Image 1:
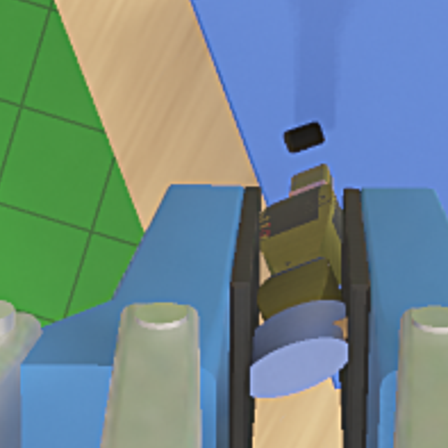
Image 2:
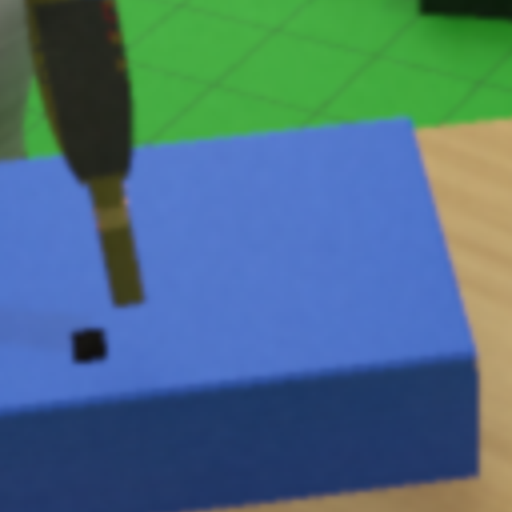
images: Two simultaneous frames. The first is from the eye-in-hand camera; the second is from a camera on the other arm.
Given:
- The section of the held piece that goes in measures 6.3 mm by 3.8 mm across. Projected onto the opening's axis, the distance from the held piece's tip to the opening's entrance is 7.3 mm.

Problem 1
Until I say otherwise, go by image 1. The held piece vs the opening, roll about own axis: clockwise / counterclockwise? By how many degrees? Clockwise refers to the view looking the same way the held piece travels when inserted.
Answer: 2° counterclockwise
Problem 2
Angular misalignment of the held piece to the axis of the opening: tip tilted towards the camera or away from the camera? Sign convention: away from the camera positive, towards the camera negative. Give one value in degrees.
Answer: 2
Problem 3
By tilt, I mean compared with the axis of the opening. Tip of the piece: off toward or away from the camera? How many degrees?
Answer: Away, 2°
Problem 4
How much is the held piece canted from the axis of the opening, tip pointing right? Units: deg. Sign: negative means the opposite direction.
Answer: 1
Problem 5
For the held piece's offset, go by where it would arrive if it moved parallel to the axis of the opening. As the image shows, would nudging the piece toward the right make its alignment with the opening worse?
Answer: Yes
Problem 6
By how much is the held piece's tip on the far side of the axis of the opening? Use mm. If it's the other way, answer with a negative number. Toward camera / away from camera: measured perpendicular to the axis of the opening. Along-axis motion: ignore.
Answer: 5
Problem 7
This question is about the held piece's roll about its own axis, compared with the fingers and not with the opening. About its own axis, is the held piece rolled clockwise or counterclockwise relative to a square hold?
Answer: Counterclockwise
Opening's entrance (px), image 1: (303,137)
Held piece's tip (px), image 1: (312,179)
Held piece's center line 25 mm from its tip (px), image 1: (308,224)
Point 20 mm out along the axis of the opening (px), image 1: (302,172)
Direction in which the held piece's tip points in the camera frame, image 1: [0.01, -0.10, 0.99]
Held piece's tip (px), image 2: (127,291)
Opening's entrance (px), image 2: (89,345)
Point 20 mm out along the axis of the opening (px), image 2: (66,202)
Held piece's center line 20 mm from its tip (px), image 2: (97,143)
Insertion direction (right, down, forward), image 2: [0.04, 0.79, 0.62]
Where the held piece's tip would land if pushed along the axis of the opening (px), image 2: (134,341)
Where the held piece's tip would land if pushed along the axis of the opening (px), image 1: (312,166)
